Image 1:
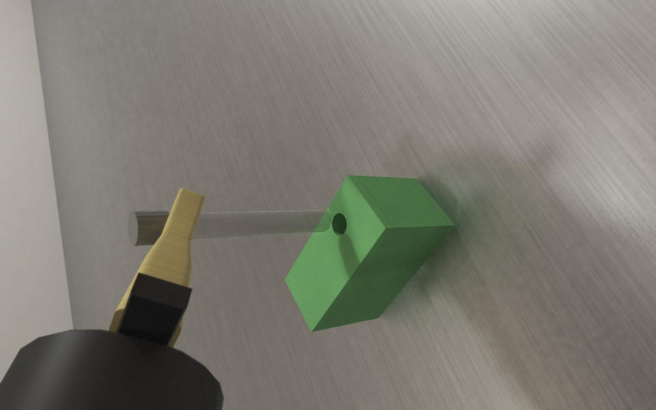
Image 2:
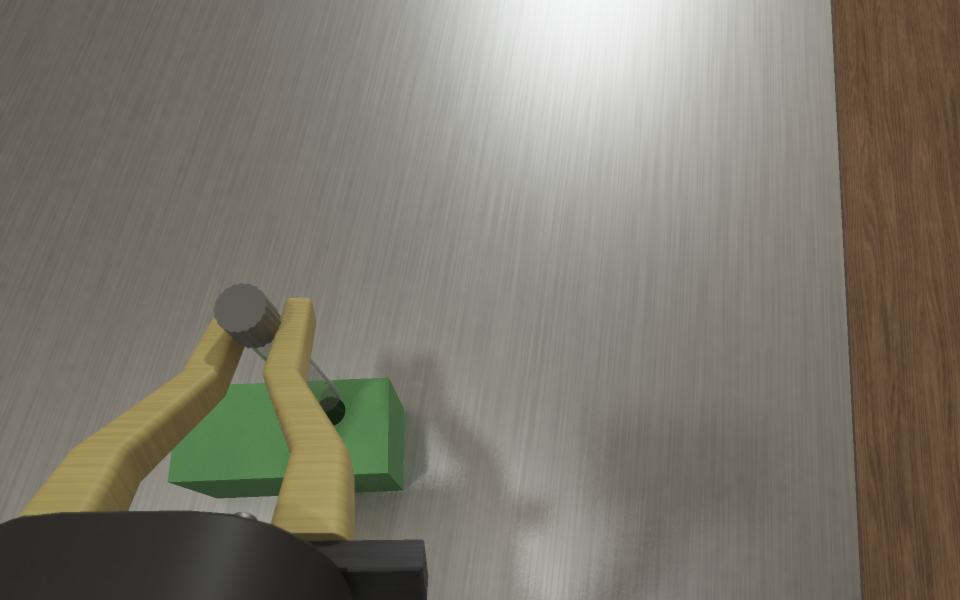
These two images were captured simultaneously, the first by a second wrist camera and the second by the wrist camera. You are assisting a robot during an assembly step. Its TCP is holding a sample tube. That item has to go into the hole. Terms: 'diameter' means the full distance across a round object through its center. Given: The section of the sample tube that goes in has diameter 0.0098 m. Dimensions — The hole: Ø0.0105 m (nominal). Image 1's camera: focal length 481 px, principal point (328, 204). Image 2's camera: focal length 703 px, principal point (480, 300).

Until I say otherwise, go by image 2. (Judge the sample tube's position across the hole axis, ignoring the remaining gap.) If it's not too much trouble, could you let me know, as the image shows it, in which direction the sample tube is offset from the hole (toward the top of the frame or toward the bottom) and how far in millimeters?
Toward the top of the frame, 3.0 mm
